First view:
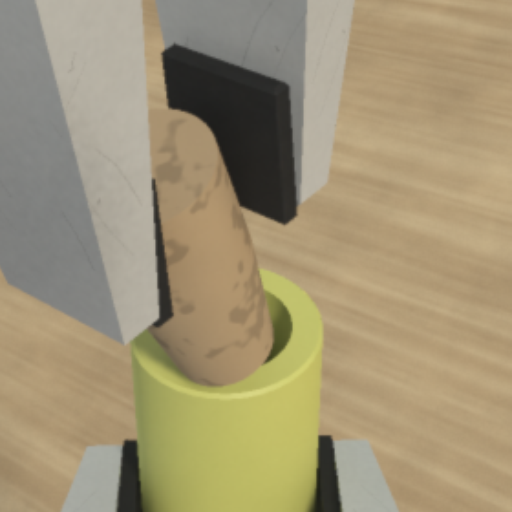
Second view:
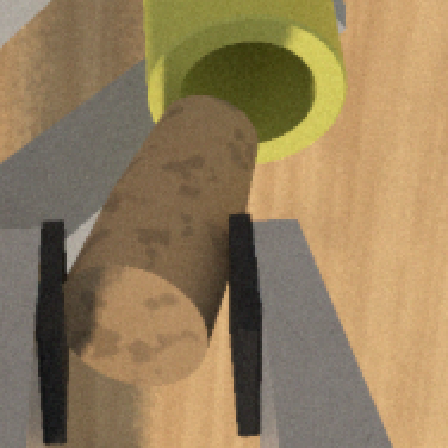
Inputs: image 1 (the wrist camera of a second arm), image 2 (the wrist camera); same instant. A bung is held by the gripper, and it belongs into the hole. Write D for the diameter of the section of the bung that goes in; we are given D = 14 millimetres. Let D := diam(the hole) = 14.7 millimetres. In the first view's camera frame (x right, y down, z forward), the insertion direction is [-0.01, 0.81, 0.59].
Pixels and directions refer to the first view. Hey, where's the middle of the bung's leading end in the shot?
[223, 342]

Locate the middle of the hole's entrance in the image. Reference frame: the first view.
[226, 325]

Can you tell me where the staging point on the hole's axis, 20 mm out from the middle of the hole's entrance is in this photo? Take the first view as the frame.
[224, 182]

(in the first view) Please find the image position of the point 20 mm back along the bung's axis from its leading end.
[167, 227]

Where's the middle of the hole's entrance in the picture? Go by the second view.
[248, 94]

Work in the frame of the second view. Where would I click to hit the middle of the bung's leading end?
[208, 137]

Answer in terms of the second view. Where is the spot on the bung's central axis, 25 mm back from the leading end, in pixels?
[141, 299]

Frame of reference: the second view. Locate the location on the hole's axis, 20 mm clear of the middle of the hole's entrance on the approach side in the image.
[264, 231]

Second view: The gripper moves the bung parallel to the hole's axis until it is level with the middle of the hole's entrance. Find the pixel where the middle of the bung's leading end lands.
[207, 119]

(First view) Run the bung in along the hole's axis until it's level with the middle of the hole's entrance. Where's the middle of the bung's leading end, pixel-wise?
[224, 361]

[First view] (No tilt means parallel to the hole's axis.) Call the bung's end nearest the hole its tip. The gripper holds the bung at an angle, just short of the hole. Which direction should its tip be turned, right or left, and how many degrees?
Left, 15 degrees

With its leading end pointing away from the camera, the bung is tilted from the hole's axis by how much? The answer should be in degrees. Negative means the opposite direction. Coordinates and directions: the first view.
11

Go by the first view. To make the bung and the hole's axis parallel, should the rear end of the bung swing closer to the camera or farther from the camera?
farther

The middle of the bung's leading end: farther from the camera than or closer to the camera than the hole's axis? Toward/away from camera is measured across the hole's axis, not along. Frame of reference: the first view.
closer

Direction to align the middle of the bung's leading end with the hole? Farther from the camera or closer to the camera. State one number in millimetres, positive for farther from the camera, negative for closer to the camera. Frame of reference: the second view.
-3
